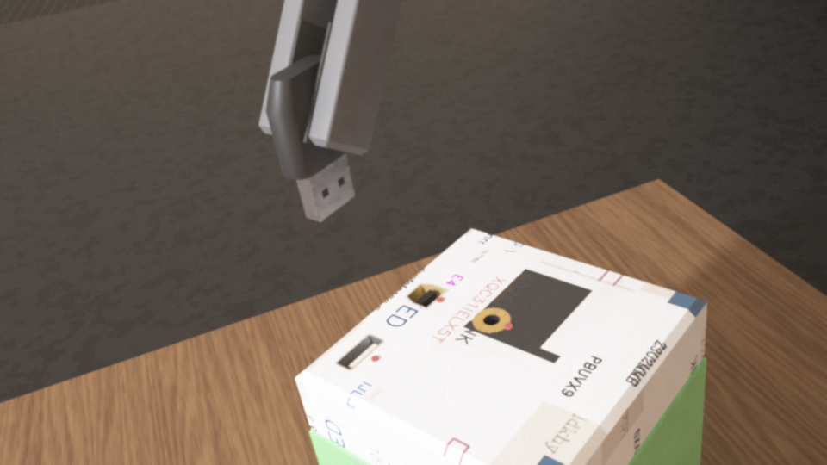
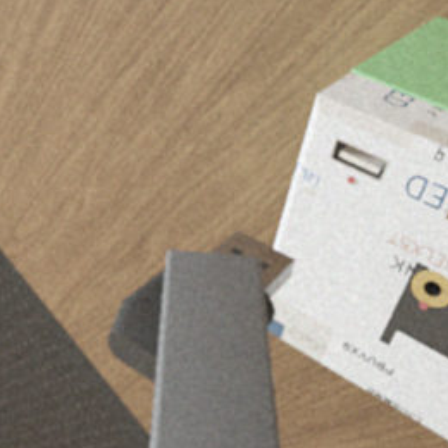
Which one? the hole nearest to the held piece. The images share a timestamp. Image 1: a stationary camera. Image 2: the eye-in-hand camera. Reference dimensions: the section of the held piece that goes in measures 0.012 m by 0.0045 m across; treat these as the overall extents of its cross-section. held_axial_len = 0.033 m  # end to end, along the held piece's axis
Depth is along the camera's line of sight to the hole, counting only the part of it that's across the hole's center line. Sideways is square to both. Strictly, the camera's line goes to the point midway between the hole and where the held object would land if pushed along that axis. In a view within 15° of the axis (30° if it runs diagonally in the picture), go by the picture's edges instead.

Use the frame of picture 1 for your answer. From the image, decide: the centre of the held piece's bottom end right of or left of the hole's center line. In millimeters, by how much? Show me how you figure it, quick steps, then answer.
Tip at (331, 207), hole at (359, 352)
Gap along the axis ≈ 42.8 mm
Pushed straight in, it lands at (366, 350)
Its miss has a component of 6.3 px right
Scale that way ≈ 3.98 px/mm
Offset = 6.3 / 3.98 = 1.6 mm
So: Right, 1.6 mm
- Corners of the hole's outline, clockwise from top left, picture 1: (336, 363), (369, 334), (383, 340), (350, 370)
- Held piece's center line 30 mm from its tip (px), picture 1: (301, 82)
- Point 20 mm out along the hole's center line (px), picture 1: (344, 289)
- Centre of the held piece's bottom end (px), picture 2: (264, 253)
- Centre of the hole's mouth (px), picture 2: (358, 159)
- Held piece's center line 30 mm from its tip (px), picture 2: (157, 349)
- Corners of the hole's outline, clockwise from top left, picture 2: (337, 139), (387, 161), (380, 180), (330, 158)
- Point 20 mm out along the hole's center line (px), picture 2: (318, 195)
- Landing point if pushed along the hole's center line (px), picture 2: (362, 166)
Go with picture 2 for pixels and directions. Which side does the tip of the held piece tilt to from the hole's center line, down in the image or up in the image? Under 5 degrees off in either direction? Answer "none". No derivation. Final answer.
none
